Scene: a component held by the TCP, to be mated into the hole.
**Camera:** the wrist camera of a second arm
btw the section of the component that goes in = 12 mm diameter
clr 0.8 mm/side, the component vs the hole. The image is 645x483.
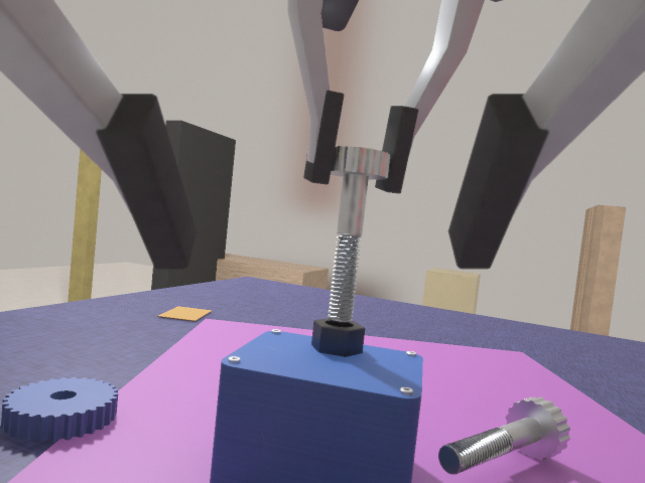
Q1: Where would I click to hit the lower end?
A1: [339, 319]
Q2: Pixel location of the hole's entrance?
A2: [339, 323]
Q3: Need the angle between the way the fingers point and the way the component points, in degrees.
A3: 11.7 deg
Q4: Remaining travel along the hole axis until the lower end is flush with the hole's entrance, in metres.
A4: 0.0020 m
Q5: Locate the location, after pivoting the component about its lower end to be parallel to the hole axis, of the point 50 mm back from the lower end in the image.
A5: [351, 211]
